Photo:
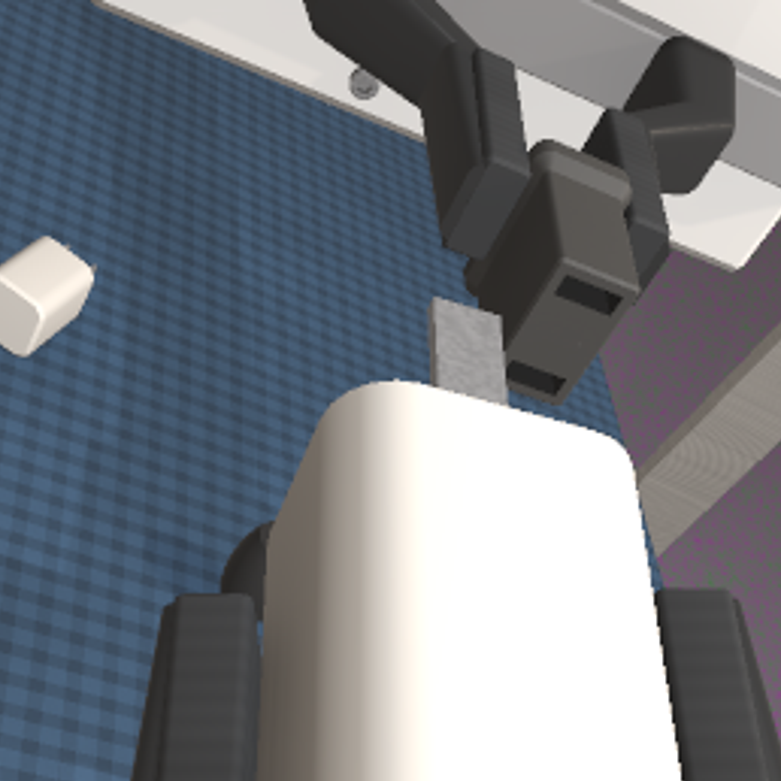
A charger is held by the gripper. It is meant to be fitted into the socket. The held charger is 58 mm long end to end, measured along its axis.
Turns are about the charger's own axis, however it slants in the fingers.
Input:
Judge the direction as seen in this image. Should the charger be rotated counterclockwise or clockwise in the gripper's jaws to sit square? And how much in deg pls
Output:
20° counterclockwise
